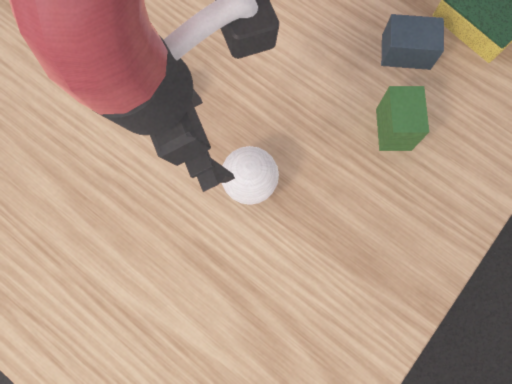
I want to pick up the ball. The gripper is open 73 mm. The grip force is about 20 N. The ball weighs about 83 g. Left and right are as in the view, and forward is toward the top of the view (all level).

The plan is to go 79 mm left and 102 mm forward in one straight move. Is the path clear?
Yes
